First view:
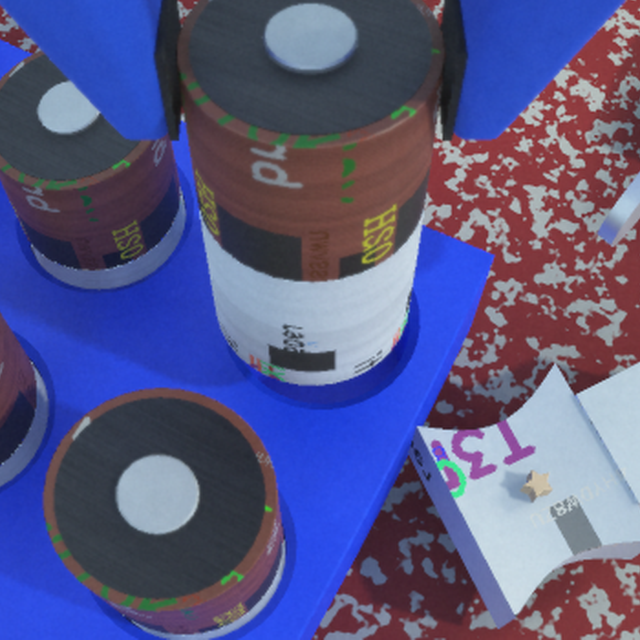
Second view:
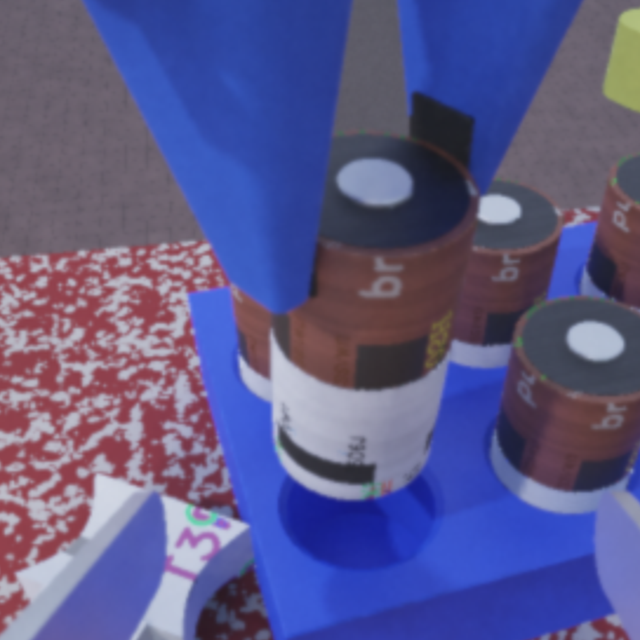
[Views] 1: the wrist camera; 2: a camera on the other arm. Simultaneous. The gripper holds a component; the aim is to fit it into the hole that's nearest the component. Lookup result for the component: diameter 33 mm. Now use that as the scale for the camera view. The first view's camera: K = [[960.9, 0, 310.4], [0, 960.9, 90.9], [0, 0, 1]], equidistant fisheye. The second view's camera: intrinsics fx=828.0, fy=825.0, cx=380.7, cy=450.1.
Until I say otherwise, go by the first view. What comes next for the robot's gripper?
Tilt the component's top 4° toward the viewer, pivoting on its tip. Move the component 1.6 mm to the right and 4.6 mm away from the viewer. Then push it straight in.
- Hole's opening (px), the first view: (321, 317)
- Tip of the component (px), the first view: (312, 299)
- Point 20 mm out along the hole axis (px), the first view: (322, 267)
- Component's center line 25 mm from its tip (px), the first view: (311, 214)
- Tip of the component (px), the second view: (352, 436)
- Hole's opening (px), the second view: (361, 501)
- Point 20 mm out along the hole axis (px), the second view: (362, 442)
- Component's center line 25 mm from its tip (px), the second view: (360, 352)
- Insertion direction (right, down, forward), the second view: [-0.03, 0.65, 0.76]
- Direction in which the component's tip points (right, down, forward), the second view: [-0.08, 0.62, 0.78]
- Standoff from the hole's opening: 16.7 mm
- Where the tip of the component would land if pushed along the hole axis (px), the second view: (352, 485)
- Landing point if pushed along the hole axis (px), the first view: (312, 339)

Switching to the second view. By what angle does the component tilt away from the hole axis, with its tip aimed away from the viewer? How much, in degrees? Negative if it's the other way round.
3

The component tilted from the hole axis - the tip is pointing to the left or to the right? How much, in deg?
3° left

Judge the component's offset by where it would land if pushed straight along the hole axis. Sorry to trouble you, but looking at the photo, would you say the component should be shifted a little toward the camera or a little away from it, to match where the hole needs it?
toward

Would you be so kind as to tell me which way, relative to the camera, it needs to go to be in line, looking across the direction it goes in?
Toward the camera

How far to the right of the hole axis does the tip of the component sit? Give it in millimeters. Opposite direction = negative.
-2.1

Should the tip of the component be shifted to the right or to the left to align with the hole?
Right
